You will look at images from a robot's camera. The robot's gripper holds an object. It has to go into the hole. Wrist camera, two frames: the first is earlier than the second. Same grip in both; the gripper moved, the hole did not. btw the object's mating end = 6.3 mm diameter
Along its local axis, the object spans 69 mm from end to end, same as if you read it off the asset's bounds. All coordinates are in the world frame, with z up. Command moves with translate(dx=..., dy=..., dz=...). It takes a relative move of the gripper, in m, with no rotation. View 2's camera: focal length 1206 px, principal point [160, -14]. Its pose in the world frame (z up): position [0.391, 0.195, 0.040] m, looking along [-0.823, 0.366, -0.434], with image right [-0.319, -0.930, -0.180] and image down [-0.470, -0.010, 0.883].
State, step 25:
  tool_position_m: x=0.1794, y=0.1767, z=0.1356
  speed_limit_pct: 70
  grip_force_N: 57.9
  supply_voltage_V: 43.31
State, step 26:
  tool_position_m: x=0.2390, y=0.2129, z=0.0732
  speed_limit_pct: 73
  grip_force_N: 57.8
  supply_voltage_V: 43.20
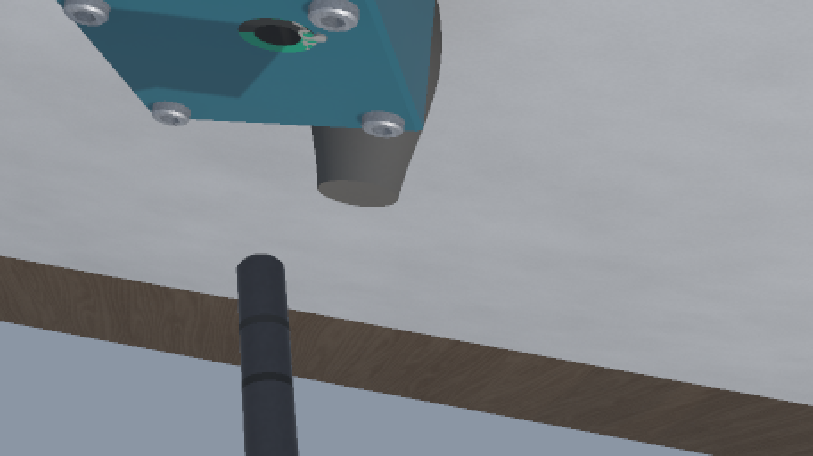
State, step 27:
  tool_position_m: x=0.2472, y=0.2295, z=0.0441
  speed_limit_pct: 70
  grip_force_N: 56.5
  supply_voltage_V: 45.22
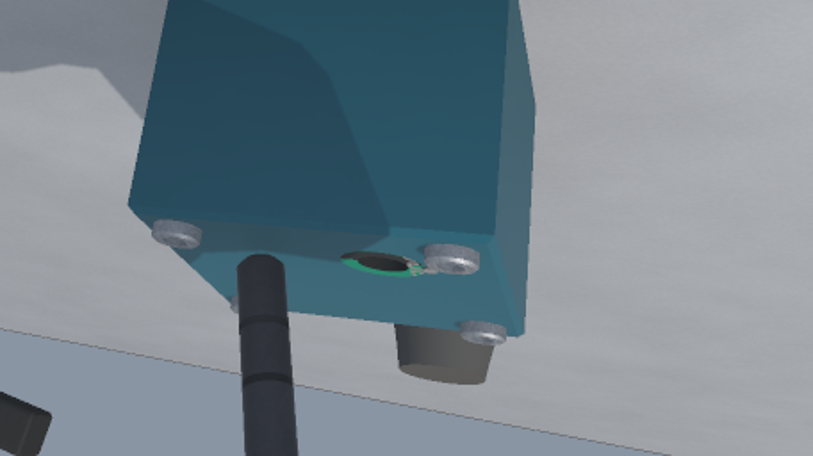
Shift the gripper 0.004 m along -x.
translate(dx=-0.0040, dy=0.0000, dz=0.0000)
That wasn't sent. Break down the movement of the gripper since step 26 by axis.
x=0.0082, y=0.0166, z=-0.0291
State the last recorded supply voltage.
45.22 V
